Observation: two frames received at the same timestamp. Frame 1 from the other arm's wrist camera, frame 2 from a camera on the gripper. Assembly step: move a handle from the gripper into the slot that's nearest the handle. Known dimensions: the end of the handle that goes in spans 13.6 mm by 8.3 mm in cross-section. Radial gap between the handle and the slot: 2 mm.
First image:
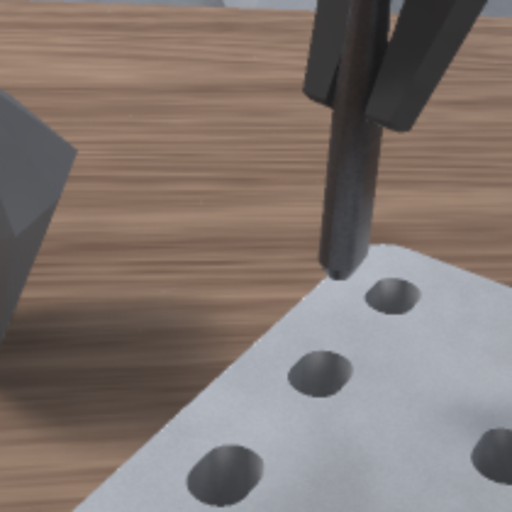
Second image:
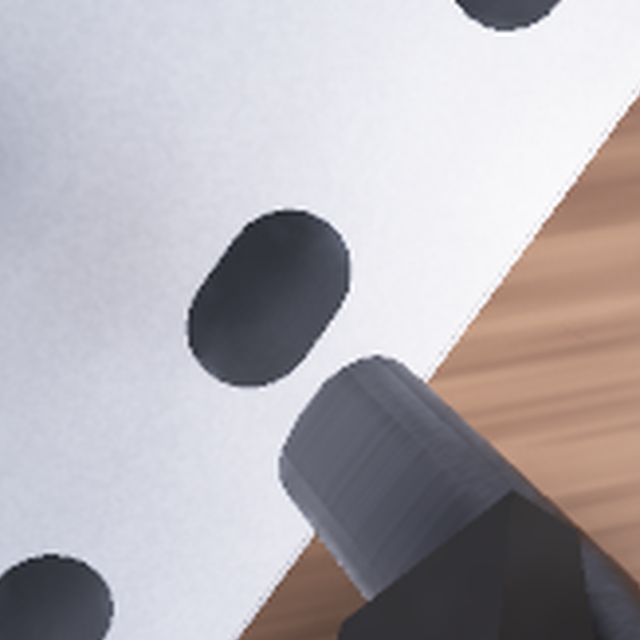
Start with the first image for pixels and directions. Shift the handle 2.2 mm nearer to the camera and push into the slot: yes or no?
No. Swing the handle's tail end 2° to the right, pivoting on its leading end. Then make that move, and push it straight in.

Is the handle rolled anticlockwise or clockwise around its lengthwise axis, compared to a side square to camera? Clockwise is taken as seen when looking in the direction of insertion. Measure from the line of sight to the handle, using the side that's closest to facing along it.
clockwise
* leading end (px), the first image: (341, 271)
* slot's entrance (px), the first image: (320, 373)
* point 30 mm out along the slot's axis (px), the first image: (338, 259)
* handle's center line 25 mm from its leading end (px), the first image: (352, 167)
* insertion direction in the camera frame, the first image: [-0.11, 0.90, 0.41]
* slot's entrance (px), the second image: (269, 300)
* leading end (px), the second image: (333, 415)
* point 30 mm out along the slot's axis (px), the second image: (369, 410)
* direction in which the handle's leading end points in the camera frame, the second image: [-0.33, -0.45, 0.83]
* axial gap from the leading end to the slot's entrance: 25.8 mm
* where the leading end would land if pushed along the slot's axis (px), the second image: (253, 321)
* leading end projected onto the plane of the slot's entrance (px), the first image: (326, 368)

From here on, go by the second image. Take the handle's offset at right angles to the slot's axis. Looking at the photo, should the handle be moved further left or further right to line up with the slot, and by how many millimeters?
Further right, 1.6 mm
